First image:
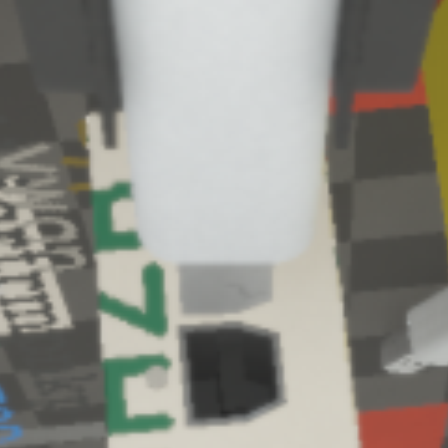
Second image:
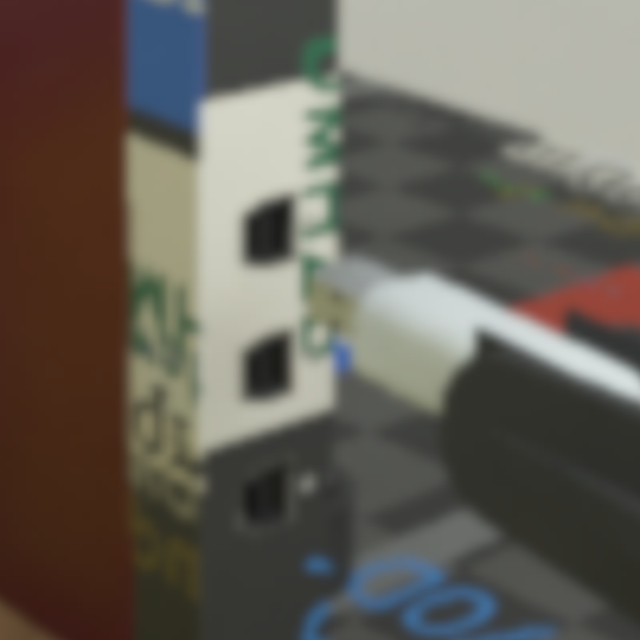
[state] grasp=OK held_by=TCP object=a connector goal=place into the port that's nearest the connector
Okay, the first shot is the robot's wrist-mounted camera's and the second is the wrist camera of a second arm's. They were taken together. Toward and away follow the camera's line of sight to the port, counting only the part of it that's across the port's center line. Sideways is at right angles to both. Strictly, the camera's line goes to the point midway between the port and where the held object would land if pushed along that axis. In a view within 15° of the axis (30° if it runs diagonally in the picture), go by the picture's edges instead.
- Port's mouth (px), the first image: (232, 372)
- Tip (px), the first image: (226, 271)
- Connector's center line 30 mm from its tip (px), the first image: (225, 61)
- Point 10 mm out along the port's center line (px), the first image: (232, 327)
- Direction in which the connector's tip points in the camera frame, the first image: [0.00, 0.36, 0.93]
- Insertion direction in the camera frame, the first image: [0.00, 0.33, 0.94]
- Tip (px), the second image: (330, 291)
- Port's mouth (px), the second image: (268, 232)
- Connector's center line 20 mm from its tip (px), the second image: (439, 346)
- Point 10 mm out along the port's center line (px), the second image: (319, 255)
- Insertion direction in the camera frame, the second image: [-0.72, -0.25, 0.65]
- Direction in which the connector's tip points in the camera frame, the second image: [-0.71, -0.28, 0.65]
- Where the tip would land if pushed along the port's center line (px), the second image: (268, 263)
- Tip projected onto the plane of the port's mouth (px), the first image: (227, 329)
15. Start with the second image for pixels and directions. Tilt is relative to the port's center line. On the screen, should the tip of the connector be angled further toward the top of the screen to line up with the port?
No
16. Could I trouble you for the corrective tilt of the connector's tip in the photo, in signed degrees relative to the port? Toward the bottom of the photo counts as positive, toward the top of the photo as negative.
+1.6°
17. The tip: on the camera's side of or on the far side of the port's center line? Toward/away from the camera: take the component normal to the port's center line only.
Far side
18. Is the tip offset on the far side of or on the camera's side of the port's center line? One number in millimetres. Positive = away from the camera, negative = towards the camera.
2.2
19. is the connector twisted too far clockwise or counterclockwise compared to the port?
clockwise
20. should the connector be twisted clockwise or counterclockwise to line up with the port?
counterclockwise
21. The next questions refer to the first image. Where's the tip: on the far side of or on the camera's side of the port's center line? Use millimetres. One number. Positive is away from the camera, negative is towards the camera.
4.1
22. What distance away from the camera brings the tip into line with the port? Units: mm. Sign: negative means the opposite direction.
-4.1
